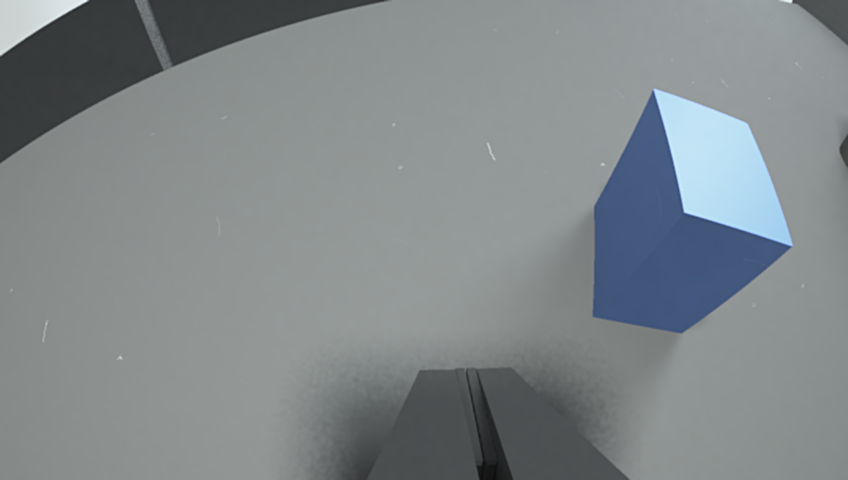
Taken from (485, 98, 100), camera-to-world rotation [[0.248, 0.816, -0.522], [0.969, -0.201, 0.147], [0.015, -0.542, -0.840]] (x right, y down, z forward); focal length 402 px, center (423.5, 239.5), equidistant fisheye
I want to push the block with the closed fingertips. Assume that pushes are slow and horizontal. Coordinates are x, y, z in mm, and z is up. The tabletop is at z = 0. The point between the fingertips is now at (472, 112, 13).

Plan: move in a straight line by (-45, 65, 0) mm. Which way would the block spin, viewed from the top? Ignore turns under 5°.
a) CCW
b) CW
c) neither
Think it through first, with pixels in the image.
The push goes from (463, 397) to (616, 188).
In the image, it goes mostly up.
The center of mass is at (676, 221). Projected to the push's height, it's at (656, 244).
The push's line passes left of the center of mass.
Pushing up, left of the center of mass, turns it clockwise.
Answer: b
